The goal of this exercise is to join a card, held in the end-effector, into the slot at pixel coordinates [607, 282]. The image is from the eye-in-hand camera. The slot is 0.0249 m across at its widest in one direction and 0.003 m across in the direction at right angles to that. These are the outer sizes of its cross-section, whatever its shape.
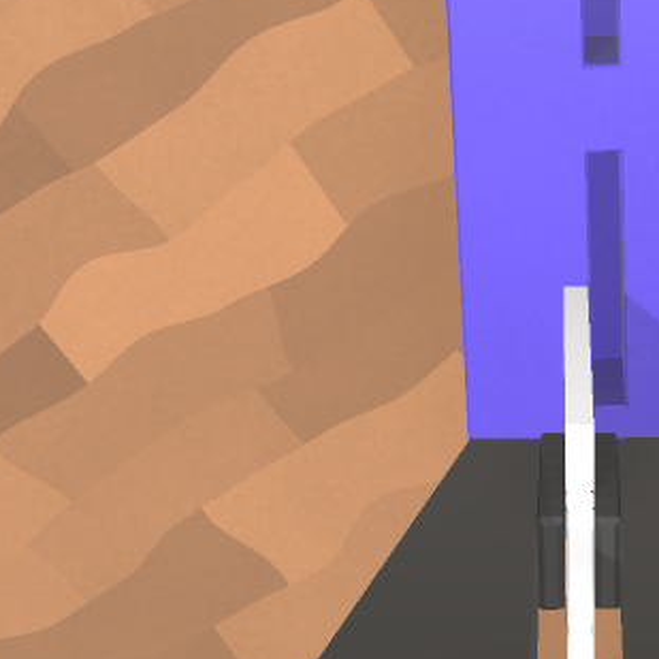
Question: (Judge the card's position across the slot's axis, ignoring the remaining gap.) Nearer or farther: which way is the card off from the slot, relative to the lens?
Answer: Farther
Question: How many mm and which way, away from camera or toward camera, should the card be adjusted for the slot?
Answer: 9.8 mm toward the camera.
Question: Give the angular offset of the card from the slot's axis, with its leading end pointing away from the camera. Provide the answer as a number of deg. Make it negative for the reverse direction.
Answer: 0
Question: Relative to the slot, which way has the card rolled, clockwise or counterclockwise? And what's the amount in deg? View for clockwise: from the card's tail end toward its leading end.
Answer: Clockwise, 1°
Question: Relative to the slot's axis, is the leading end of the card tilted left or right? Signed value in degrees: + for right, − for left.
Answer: 0
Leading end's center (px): (576, 410)
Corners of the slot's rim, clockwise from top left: (587, 153), (620, 152), (625, 406), (594, 407)
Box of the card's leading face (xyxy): [563, 285, 588, 529]
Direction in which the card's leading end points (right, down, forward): [0.00, -0.34, 0.94]
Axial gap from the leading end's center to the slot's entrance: 0.0070 m
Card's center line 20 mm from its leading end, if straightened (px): (577, 503)
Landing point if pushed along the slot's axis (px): (576, 381)
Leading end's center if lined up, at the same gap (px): (608, 307)
